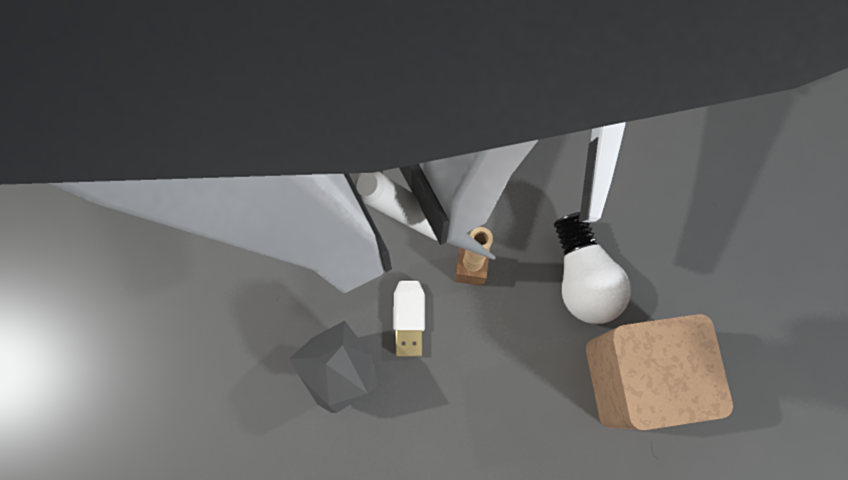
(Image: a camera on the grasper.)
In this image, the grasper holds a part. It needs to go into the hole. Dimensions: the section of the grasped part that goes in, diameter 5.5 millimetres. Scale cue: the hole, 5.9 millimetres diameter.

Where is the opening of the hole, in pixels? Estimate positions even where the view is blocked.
(481, 238)
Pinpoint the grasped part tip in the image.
(493, 257)
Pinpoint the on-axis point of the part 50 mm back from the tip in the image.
(421, 216)
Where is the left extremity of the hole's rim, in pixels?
(473, 238)
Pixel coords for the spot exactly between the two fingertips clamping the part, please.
(393, 213)
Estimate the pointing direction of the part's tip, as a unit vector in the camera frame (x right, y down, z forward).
[0.39, 0.19, 0.90]
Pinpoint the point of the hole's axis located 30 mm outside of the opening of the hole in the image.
(488, 217)
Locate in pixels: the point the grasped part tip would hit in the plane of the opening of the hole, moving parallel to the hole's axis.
(472, 304)
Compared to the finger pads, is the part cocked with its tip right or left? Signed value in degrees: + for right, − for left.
+22
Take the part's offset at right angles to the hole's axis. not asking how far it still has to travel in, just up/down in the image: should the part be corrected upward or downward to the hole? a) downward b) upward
b
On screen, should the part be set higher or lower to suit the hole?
higher
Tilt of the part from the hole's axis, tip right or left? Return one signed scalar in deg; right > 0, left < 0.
+24
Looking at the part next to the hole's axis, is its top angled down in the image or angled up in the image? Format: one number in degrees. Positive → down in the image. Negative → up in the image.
+2
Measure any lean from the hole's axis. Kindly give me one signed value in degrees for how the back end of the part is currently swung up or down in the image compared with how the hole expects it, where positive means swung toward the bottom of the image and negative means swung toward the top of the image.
+2°
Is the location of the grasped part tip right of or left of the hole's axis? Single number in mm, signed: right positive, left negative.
-4
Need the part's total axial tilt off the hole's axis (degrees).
24°
